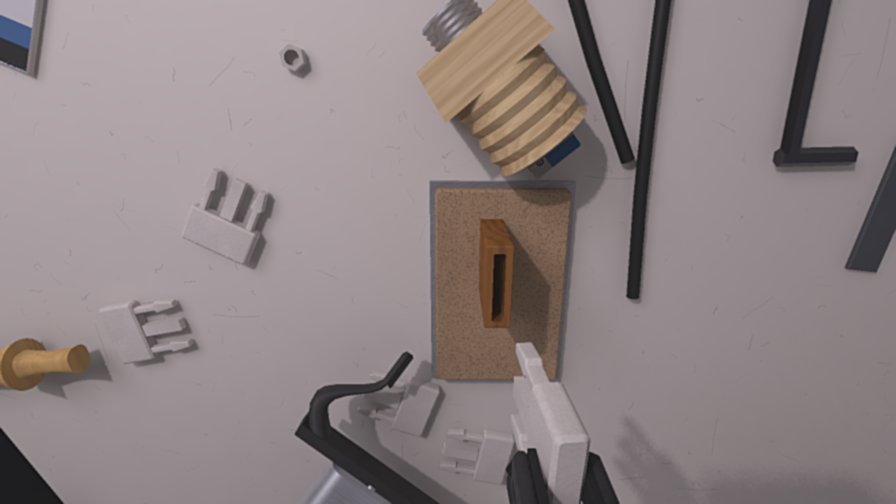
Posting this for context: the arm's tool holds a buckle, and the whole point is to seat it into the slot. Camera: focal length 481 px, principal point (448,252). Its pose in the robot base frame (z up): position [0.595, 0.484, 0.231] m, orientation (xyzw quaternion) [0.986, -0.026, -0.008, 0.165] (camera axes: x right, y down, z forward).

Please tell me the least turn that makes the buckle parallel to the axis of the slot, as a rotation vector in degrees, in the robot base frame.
[-3, -5, 0]
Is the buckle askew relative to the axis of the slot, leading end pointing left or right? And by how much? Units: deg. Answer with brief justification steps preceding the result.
Leading end at (521,384)
30 mm back along its center line: (552,469)
If it were straight, that would be at (540,465)
The difference has a component of 11.5 px right
At about 4.62 px/mm, that's 11.5 / 4.62 = 2.5 mm
Its back end leans asin(2.5 / 30) = 5° that way, so its leading end points left
Answer: 5 degrees left
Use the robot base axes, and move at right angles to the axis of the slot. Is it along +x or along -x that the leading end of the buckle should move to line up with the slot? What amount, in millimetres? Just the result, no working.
0.0 mm
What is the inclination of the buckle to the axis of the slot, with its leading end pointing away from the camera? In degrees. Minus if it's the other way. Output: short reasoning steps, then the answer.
If it were straight, the buckle would be seen about 35° from end-on
It's seen about 39° from end-on
Its back end leans 39 - 35 = 4° farther from the camera, so its leading end points closer to the camera
Answer: -4
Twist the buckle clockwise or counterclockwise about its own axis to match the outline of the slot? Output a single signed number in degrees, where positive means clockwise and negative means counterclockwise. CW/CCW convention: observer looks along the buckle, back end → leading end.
0
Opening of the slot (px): (498,288)
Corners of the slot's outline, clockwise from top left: (493,253), (506,253), (503,321), (491,321)
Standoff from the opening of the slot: 66.1 mm
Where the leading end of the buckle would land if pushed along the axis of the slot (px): (498,288)
